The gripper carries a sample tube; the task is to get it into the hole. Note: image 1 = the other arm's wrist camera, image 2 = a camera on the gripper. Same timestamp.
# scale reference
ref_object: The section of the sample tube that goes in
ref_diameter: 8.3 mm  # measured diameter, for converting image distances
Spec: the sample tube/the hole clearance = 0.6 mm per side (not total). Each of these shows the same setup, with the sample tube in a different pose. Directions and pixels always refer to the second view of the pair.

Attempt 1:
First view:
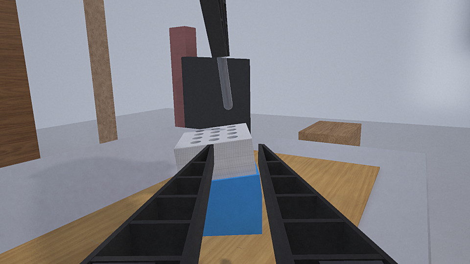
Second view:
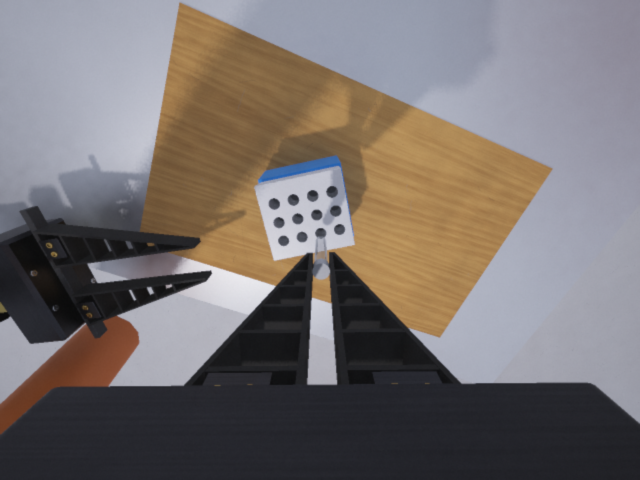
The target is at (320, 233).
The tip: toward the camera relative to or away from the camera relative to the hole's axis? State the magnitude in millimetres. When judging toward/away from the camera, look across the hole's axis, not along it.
0 mm
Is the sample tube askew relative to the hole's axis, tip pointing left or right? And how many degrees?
0°
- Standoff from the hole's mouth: 20 mm

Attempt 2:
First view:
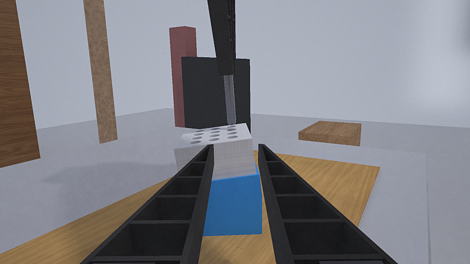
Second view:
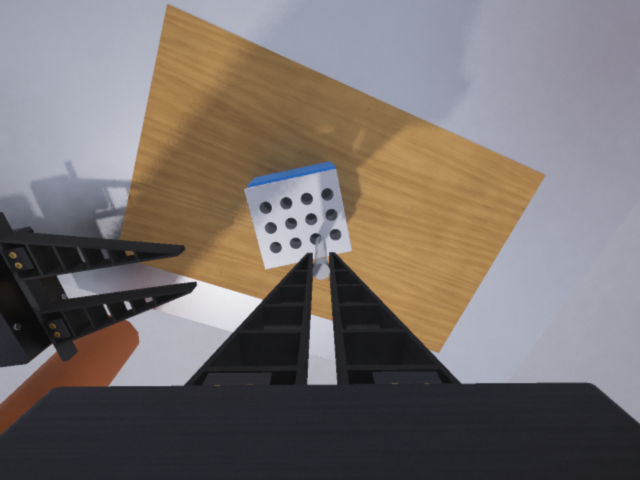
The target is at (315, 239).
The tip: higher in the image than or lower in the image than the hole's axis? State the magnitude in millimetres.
0 mm
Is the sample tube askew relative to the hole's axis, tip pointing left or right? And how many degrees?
Right, 2°
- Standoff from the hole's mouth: 4 mm

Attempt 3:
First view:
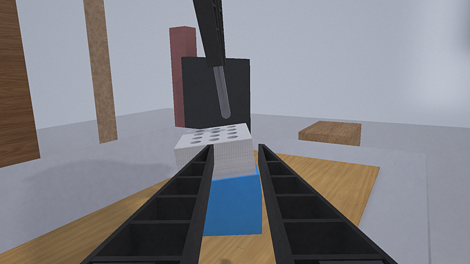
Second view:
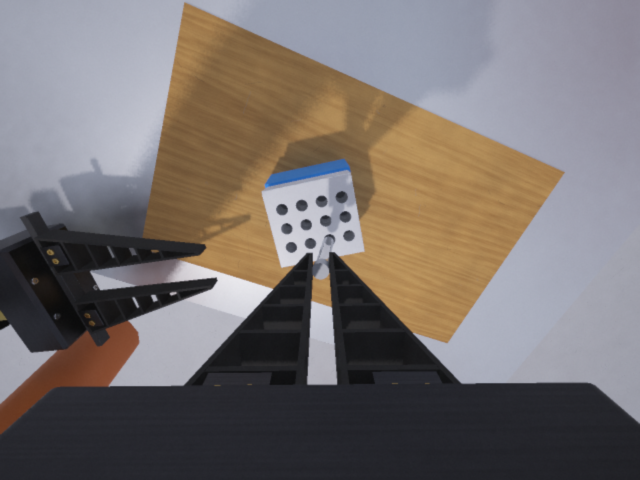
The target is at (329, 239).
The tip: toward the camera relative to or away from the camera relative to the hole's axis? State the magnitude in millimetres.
Toward, 3 mm
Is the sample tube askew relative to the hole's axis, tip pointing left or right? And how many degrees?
Right, 6°
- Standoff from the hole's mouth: 12 mm

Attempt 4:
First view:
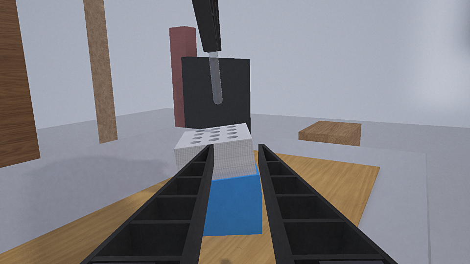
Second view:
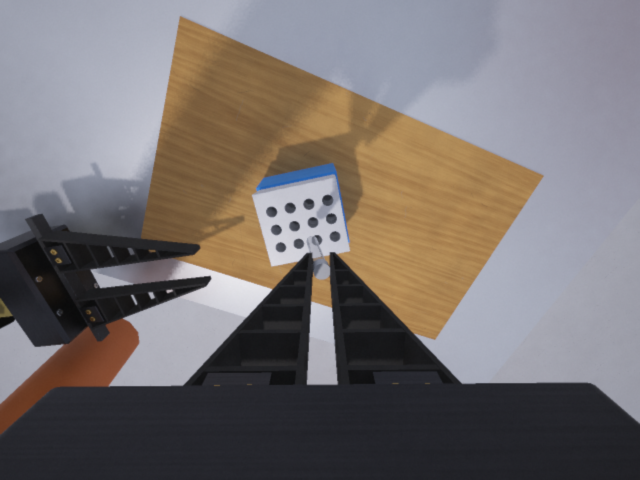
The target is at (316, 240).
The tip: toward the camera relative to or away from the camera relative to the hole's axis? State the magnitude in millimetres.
Toward, 8 mm
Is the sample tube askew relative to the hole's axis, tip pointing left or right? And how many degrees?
Left, 7°
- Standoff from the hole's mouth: 26 mm

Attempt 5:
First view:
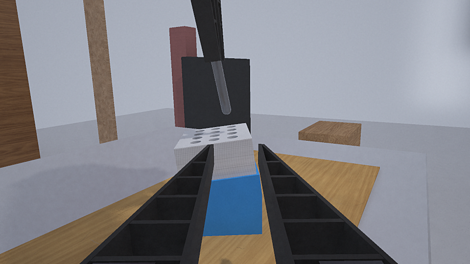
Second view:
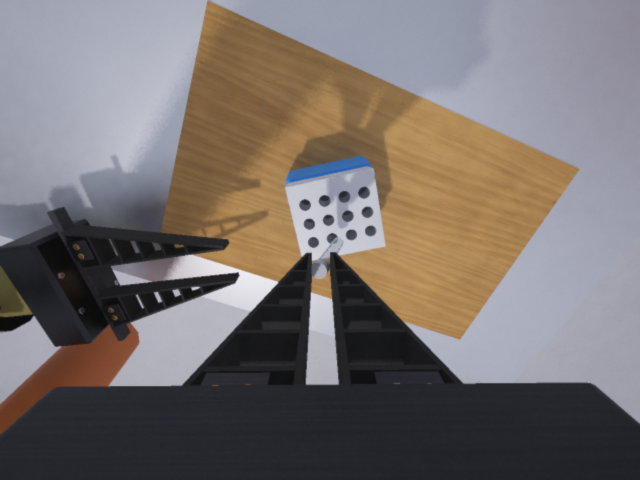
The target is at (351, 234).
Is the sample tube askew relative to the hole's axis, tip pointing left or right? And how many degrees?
Right, 14°
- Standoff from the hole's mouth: 17 mm
